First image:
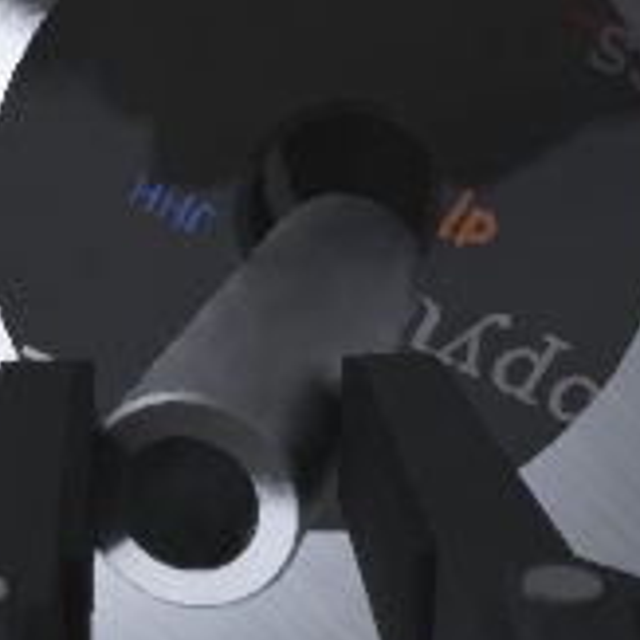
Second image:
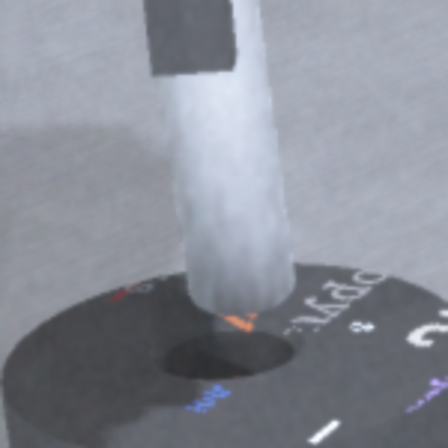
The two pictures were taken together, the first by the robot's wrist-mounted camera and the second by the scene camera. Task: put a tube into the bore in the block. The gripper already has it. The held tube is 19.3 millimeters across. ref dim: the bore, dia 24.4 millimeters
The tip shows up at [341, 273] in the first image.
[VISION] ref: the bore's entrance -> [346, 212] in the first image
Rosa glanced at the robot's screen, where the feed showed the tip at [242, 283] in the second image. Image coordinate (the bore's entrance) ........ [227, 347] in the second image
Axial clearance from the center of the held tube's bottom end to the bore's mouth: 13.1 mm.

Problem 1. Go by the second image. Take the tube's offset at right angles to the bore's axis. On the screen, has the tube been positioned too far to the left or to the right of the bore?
It has been positioned too far to the right.
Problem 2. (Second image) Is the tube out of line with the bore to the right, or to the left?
right
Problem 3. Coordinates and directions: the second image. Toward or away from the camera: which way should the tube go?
Away from the camera
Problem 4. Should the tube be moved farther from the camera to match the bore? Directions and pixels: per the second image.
Yes
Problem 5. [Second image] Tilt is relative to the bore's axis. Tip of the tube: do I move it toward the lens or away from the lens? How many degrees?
Toward the lens, 14°
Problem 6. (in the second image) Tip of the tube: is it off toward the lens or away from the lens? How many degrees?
Away from the lens, 14°
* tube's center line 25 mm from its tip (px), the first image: [298, 337]
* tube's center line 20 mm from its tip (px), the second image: [229, 194]
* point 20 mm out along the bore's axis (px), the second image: [215, 247]
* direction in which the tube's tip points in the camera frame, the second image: [0.17, 0.82, 0.55]
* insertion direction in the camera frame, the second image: [0.13, 0.93, 0.33]
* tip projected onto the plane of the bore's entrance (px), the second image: [249, 349]
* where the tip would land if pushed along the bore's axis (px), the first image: [334, 245]
